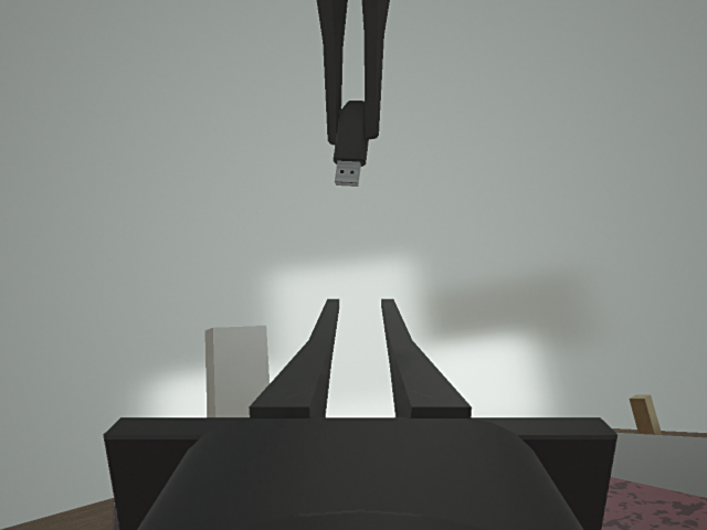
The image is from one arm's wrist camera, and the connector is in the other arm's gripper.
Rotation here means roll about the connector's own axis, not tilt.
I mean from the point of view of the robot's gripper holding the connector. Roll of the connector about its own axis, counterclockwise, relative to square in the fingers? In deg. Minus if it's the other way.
19

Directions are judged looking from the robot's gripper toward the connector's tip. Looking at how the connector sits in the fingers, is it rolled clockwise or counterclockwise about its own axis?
counterclockwise

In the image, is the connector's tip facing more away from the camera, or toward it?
toward
